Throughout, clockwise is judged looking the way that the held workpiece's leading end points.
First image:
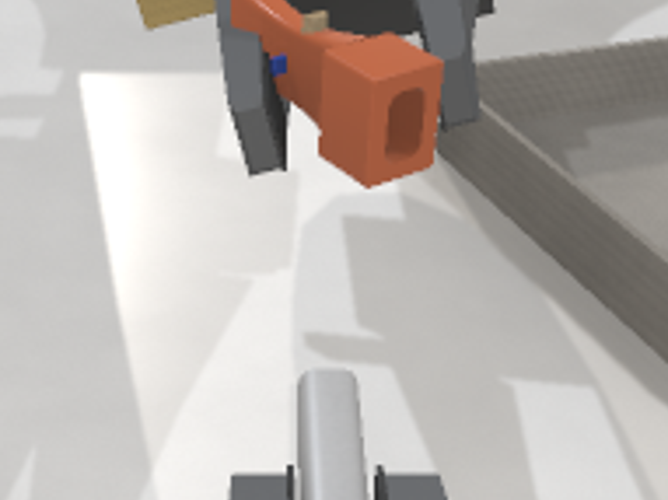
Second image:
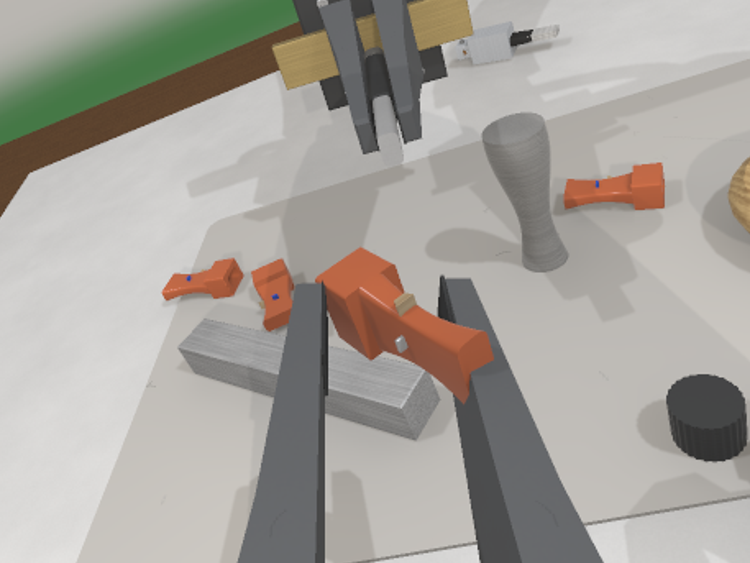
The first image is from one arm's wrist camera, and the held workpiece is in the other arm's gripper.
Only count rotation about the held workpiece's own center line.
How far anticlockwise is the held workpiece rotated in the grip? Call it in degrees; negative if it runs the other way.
20
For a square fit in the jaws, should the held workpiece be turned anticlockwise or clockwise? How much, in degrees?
20° clockwise
